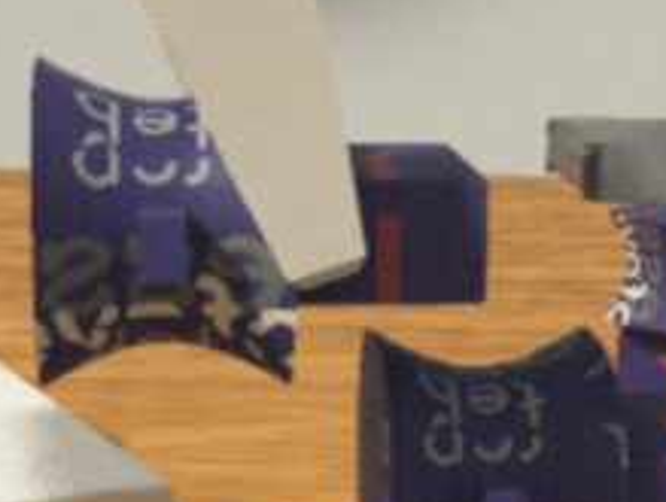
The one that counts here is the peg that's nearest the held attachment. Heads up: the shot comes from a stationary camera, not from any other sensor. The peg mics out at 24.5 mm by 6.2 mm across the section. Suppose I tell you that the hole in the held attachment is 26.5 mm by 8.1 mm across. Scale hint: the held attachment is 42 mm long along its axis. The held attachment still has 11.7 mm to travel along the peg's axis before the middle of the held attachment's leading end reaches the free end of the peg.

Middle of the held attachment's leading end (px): (466, 219)
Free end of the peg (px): (563, 158)
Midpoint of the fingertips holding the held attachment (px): (313, 263)
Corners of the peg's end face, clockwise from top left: (545, 119), (585, 144), (584, 201), (544, 171)
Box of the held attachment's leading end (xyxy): [446, 141, 489, 306]
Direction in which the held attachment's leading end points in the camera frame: [0.99, -0.02, 0.15]
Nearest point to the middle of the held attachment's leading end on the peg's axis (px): (453, 158)
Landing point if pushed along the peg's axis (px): (581, 219)
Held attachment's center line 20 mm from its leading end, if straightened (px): (266, 219)
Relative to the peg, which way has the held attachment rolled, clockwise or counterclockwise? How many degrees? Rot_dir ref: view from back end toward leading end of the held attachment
0°
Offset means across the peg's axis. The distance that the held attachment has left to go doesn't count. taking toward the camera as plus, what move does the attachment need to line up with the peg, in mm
-9.9 mm
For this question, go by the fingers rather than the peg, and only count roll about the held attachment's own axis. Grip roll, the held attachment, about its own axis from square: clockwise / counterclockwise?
Clockwise
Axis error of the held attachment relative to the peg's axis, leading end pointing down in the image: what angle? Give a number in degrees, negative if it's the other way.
0
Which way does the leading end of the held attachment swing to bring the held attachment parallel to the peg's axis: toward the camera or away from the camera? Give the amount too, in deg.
0°
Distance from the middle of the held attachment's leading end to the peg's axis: 11.7 mm
